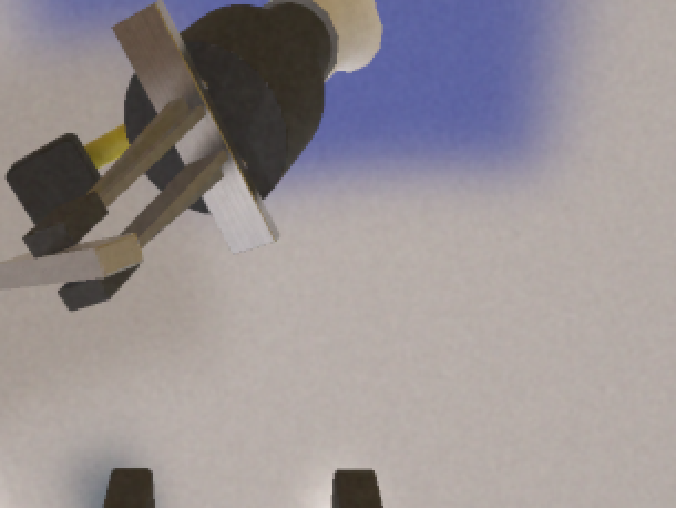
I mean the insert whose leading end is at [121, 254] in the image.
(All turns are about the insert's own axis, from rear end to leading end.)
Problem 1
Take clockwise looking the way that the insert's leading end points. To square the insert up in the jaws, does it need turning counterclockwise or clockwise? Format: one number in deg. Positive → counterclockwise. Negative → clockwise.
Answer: -15
